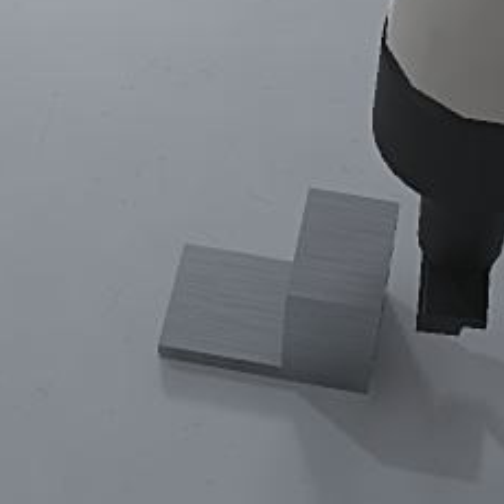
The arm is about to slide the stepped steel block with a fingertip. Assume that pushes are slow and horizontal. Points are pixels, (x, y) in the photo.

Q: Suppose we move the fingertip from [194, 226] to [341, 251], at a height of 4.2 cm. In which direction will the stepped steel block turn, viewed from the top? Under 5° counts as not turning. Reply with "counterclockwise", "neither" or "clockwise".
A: clockwise

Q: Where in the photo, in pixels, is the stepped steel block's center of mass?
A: [319, 295]
